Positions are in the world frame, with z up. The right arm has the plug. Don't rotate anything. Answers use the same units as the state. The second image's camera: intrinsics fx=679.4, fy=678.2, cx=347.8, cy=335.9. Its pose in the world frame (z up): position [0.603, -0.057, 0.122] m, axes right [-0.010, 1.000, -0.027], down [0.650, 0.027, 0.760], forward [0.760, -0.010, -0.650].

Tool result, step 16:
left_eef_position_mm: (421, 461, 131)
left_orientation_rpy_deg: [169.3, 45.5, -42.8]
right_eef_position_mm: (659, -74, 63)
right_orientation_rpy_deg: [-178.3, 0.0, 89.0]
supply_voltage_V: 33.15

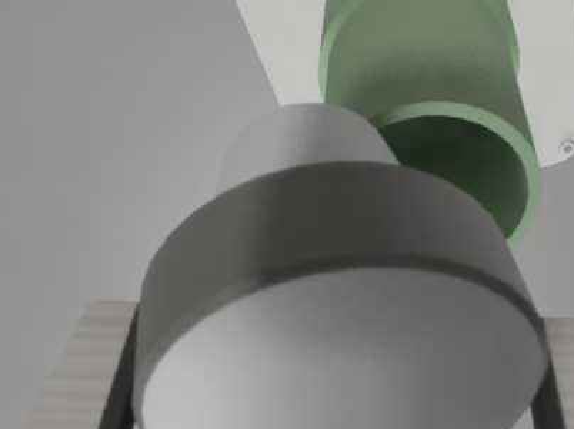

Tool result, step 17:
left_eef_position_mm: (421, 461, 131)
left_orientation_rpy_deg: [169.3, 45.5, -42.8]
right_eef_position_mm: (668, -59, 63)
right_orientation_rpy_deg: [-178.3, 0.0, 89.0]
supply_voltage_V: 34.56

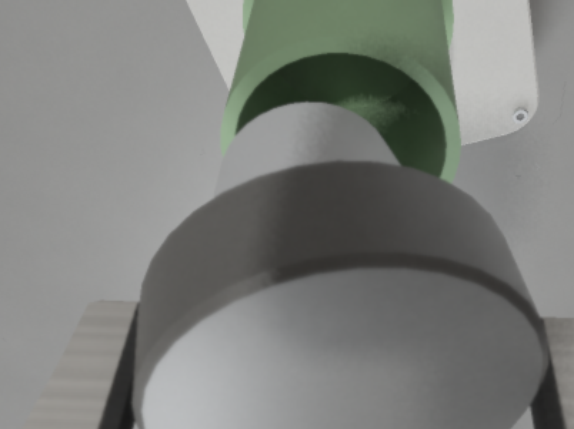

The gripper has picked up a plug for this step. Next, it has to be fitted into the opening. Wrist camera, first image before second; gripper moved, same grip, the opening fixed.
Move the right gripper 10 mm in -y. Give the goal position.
(668, -69, 63)

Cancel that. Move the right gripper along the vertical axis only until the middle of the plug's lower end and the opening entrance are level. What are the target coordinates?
(668, -59, 56)
